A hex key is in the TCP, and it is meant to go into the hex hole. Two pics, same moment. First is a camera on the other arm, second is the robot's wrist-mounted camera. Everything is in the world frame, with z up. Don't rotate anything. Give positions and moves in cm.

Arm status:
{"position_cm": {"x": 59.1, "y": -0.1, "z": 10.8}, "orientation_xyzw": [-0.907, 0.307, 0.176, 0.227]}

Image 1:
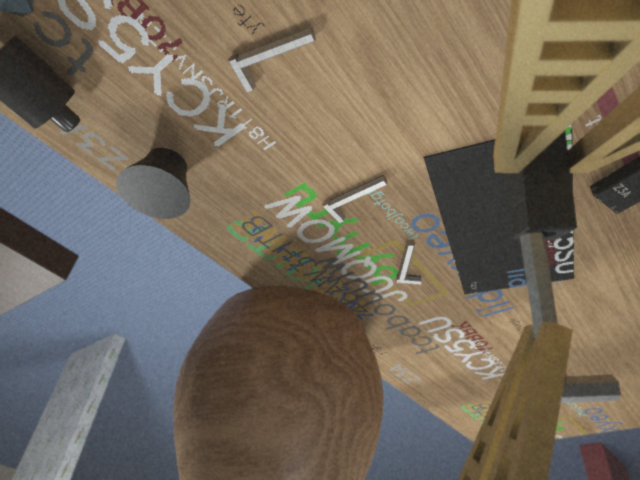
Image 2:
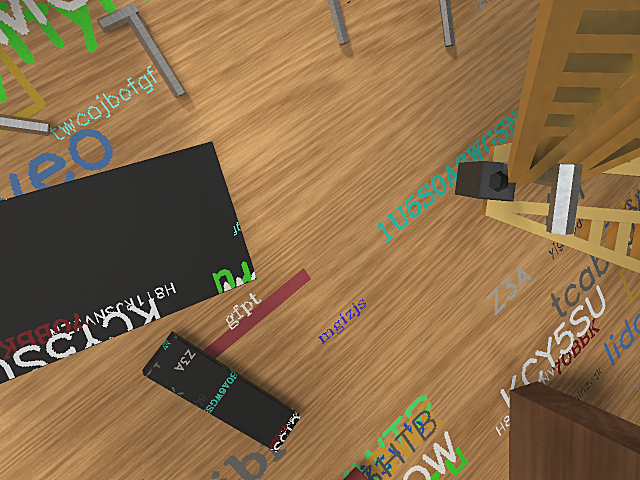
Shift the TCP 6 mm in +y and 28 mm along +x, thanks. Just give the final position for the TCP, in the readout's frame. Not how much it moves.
{"x": 61.9, "y": 0.5, "z": 10.8}
